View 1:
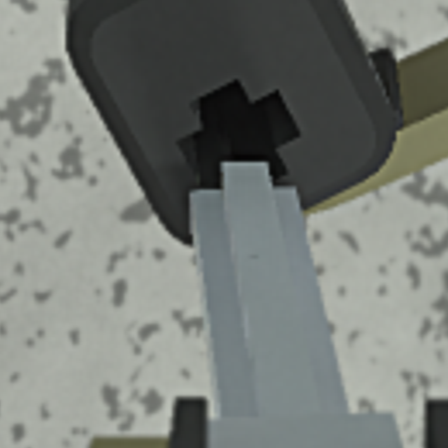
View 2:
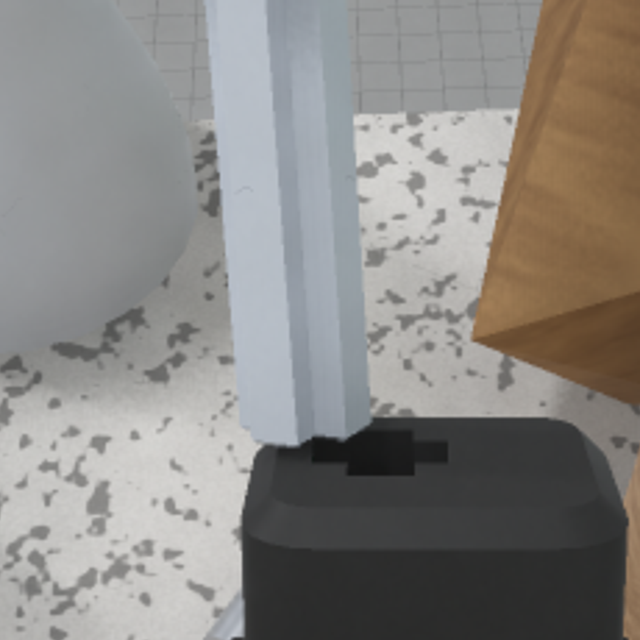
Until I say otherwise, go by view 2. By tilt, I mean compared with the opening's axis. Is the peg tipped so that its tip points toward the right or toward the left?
Its tip points toward the right.
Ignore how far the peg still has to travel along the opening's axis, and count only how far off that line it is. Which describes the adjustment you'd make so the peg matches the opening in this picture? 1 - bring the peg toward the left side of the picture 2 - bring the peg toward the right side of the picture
2
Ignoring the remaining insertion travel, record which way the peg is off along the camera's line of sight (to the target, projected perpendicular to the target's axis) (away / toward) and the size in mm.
Away, 3 mm
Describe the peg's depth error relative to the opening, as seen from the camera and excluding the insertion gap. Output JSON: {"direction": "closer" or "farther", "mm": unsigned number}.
{"direction": "farther", "mm": 3}
